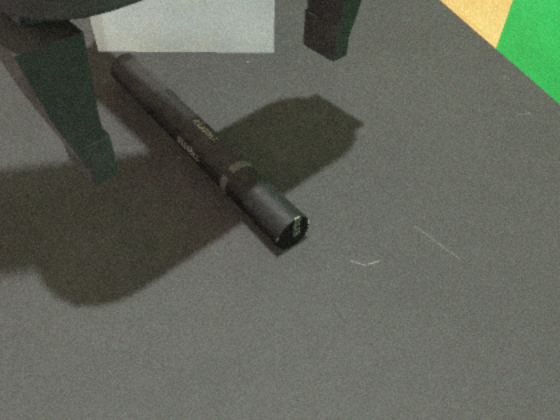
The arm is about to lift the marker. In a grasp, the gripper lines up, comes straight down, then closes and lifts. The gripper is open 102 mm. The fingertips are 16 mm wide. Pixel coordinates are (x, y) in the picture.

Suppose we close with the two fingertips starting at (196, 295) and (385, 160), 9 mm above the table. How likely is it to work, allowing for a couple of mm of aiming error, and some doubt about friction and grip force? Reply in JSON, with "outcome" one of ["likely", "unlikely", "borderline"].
{"outcome": "borderline"}
